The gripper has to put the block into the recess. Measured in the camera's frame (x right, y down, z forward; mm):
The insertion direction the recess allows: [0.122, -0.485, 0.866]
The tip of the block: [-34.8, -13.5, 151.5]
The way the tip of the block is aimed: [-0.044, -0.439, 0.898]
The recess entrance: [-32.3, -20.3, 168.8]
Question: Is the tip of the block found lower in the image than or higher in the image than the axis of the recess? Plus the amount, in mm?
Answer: Higher, 2.6 mm

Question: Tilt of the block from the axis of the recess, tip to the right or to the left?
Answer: Left

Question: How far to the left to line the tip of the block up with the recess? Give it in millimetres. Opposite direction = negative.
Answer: -0.3

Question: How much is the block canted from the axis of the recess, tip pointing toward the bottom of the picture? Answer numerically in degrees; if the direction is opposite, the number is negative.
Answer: 3.2
